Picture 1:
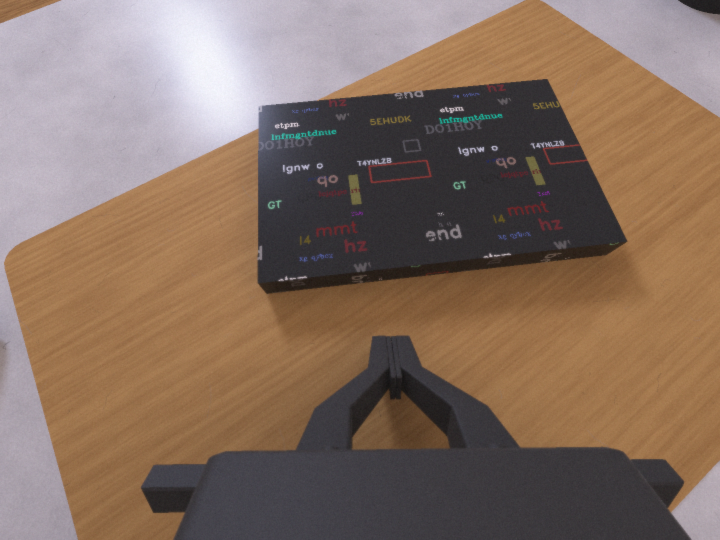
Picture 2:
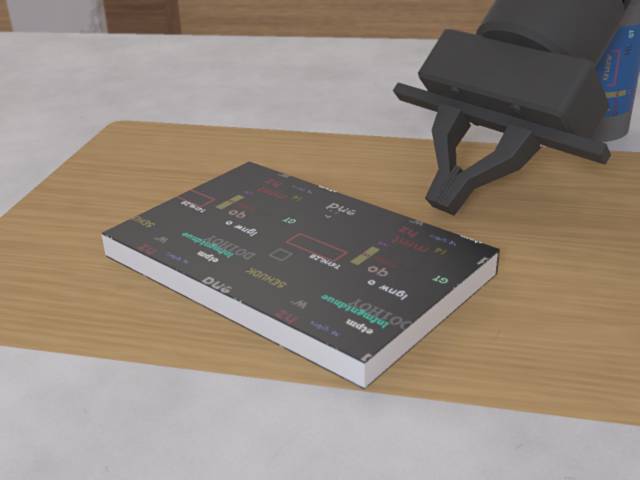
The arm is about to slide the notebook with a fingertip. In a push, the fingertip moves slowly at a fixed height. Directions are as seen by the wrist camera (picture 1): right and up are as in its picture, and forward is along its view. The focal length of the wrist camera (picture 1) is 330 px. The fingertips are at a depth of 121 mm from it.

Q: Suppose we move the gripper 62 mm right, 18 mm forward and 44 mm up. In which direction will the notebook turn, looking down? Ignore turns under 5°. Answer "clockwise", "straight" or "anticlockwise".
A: anticlockwise
